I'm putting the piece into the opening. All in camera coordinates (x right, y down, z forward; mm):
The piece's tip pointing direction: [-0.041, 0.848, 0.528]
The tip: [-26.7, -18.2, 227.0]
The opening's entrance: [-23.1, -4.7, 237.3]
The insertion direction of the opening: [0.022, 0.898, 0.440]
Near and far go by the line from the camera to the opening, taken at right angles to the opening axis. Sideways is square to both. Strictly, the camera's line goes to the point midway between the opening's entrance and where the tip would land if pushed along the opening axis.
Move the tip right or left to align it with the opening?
right

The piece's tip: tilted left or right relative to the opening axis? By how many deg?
left, 3 degrees

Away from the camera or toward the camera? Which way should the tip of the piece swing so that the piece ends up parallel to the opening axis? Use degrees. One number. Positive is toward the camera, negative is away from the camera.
6

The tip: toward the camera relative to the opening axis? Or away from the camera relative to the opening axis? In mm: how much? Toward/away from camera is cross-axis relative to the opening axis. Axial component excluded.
toward, 3 mm
